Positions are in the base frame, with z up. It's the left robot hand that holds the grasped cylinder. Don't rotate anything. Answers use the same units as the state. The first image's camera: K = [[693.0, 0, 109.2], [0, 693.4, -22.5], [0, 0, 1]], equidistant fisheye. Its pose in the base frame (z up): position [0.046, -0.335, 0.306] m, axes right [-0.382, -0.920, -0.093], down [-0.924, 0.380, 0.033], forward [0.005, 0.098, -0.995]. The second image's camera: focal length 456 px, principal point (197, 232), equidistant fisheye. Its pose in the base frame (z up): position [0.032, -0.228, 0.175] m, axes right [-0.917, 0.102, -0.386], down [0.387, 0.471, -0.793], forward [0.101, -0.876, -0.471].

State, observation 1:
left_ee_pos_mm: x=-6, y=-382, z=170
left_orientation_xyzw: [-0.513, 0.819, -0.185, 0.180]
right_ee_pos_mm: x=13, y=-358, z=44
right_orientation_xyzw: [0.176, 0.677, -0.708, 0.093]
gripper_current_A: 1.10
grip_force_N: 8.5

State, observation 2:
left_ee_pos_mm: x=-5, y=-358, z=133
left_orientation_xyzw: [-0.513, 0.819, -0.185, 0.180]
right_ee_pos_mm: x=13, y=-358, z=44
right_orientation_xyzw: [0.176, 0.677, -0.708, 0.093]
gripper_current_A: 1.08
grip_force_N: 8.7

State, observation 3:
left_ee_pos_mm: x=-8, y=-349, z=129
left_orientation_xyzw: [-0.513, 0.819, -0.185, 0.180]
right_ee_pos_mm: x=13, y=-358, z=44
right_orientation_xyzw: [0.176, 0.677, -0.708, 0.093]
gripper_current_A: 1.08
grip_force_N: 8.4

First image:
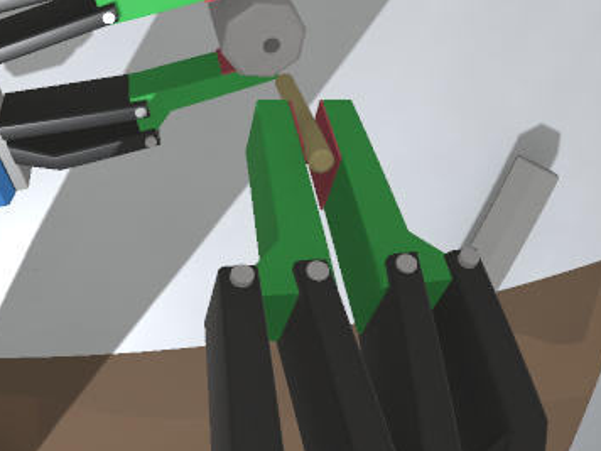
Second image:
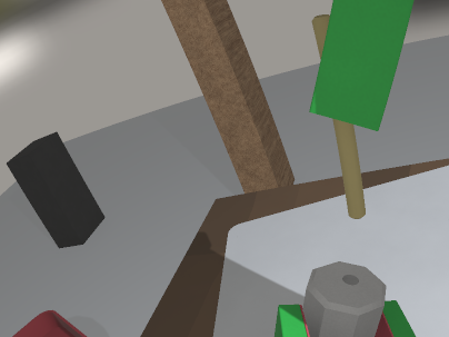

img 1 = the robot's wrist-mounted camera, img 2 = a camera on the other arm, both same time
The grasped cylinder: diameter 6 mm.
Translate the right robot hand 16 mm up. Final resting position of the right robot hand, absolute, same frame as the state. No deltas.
x=13, y=-358, z=60
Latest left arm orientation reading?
[-0.513, 0.819, -0.185, 0.180]
